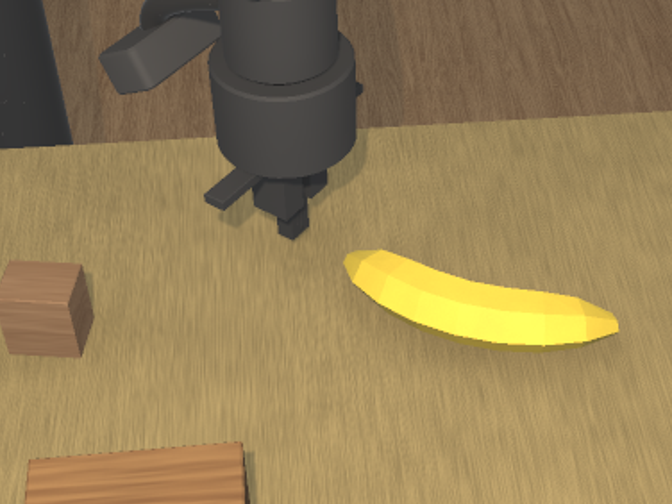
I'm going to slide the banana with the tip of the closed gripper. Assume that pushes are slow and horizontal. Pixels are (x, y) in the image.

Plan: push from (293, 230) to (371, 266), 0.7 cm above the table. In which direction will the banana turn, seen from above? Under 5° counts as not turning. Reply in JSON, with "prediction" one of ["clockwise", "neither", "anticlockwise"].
{"prediction": "neither"}
